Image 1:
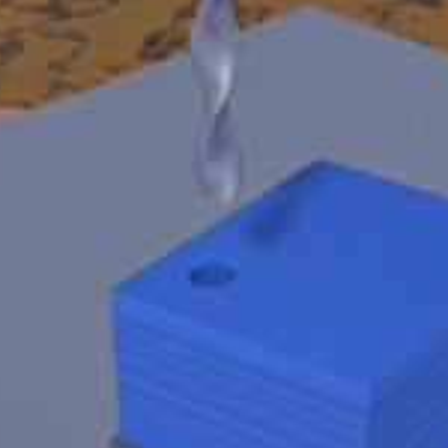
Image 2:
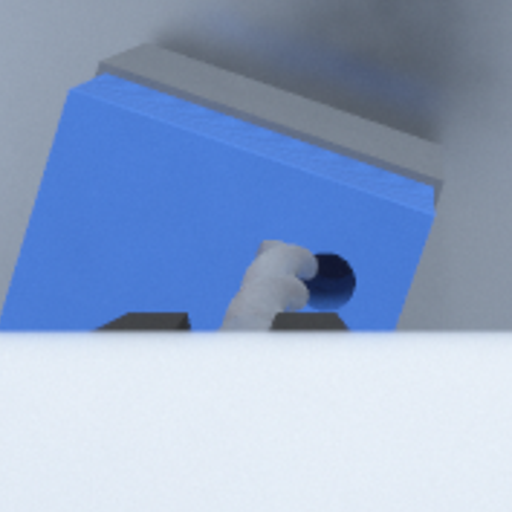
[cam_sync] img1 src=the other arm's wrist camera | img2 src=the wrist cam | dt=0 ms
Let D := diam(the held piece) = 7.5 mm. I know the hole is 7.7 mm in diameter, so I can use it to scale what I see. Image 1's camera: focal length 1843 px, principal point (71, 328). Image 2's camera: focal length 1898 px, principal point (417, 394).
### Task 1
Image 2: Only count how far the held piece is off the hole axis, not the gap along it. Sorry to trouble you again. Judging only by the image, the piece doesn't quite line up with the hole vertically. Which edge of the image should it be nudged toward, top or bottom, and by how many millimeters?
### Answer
Bottom, 6 mm
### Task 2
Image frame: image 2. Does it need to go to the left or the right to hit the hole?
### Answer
right
